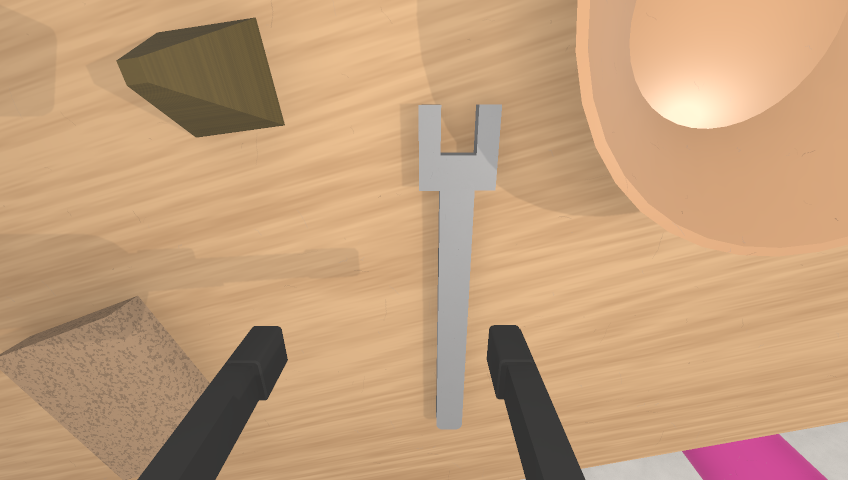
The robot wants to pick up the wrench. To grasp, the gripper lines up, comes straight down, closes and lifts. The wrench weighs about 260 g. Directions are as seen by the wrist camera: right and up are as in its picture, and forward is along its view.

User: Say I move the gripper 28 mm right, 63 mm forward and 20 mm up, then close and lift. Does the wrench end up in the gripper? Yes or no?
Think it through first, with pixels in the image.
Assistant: Open fingertips: (387, 267) and (517, 267)
Their height above the table: 5 mm
Way in: clear.
The fingers overlap it by 4 mm from their tips.
Width at the pads: 15 mm
Once gripped, the pads press on it head-on.
Weight: about 260 g
Center of mass: (453, 281), 8 mm horizontally from the middle of where it's gripped
The pads can hold that.
Answer: Yes
